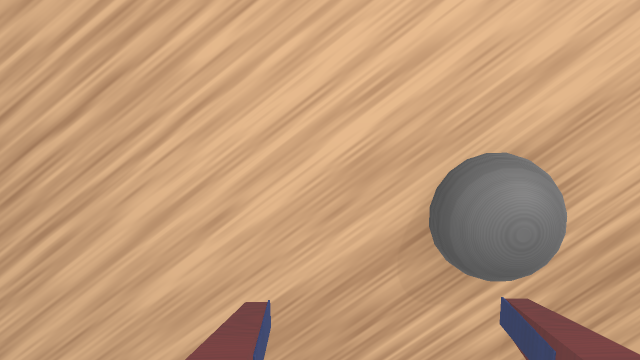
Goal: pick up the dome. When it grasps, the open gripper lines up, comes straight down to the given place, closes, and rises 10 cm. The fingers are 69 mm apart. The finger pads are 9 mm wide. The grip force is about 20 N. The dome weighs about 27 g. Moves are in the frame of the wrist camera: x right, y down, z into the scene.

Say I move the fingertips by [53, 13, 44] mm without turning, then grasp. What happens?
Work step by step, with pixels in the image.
Open fingertips: [413, 310] and [582, 308]
Their height above the table: 18 mm
Way in: clear.
Between the pads: nothing. They close 9 mm to the side of it.
Answer: The fingers miss it, and close on air.

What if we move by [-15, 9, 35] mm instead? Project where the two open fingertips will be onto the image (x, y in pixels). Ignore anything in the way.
[241, 308] and [420, 306]

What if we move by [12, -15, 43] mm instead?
[313, 241] and [483, 238]

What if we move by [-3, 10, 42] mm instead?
[276, 303] and [447, 300]
